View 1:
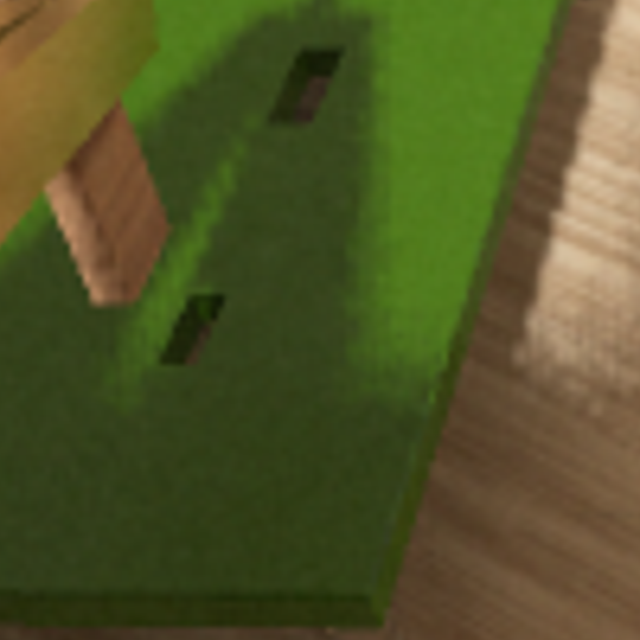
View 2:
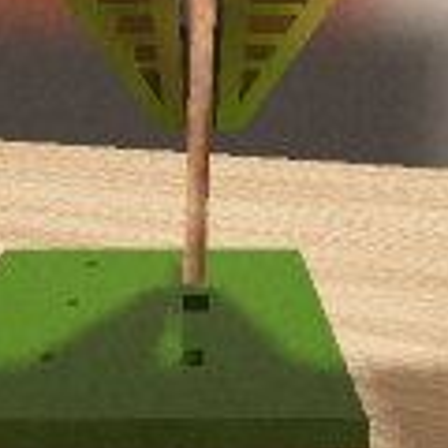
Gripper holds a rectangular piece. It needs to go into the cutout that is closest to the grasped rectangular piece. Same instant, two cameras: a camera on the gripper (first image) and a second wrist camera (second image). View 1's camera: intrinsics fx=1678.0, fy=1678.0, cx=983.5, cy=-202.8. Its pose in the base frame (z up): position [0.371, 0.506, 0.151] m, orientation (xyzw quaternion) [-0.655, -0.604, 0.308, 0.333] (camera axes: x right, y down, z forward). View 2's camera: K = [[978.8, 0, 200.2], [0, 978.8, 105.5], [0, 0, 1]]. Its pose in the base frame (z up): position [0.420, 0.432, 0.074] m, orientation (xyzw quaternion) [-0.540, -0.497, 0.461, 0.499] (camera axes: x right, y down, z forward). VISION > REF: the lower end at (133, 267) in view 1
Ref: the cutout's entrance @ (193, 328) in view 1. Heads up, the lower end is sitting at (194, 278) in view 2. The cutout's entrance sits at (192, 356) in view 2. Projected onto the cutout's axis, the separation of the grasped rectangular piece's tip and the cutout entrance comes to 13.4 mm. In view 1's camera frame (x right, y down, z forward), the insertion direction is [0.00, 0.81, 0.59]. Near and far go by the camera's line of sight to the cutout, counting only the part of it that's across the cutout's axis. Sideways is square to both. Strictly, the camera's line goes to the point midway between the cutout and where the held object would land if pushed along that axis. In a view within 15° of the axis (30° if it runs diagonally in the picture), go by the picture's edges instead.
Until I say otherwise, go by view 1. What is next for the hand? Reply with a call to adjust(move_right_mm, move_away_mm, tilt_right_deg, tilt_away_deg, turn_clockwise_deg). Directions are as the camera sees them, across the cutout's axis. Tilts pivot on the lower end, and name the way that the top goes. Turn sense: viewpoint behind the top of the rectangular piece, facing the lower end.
adjust(2.1, 3.1, -2, 1, 1)
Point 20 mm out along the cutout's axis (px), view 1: (126, 178)
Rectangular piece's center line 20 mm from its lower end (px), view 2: (198, 146)
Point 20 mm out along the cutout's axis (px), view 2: (192, 229)
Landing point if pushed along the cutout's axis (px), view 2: (194, 364)
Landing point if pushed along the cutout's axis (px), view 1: (179, 364)
